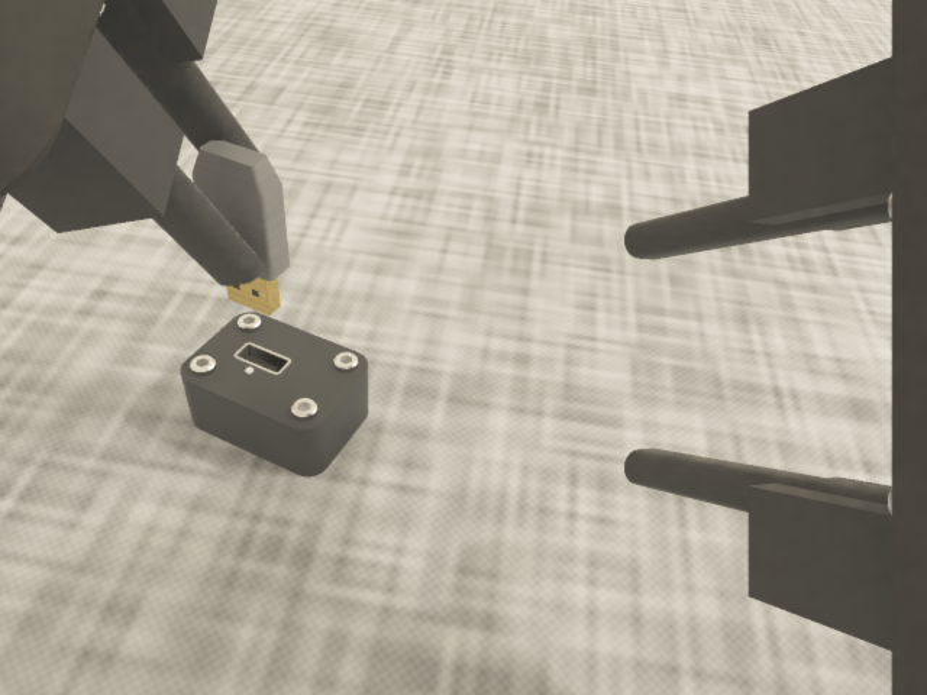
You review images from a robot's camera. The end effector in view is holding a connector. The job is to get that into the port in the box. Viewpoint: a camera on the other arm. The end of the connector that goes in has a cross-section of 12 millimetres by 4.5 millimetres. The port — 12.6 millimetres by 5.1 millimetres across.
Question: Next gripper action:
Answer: It's lined up and straight, so guide it straight in.

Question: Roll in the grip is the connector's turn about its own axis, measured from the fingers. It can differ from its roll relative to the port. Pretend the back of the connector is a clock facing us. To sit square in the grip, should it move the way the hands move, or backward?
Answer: It should move backward, 25.6°.

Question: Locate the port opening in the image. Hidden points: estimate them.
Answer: (262, 358)

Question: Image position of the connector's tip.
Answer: (254, 303)

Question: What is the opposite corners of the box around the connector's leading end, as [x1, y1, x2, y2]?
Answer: [227, 289, 281, 316]

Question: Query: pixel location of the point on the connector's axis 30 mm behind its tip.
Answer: (238, 192)

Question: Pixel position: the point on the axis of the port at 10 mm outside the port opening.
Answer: (258, 328)

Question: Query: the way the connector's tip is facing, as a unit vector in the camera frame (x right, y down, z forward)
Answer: [-0.07, 0.73, 0.68]

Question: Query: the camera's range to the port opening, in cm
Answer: 19.5 cm

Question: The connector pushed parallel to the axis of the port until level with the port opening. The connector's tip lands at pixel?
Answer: (262, 358)

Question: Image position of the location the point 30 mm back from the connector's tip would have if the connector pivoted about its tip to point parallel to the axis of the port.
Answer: (238, 192)

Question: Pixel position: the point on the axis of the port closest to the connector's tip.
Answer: (254, 303)
